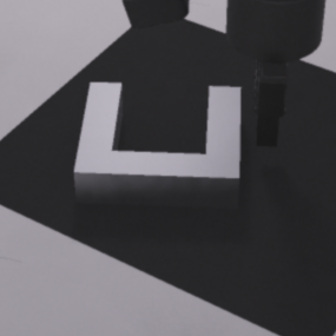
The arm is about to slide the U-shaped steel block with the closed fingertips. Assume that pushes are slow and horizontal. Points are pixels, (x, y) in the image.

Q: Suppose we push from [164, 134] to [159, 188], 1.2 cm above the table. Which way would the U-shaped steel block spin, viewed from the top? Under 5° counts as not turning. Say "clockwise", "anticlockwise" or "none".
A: none
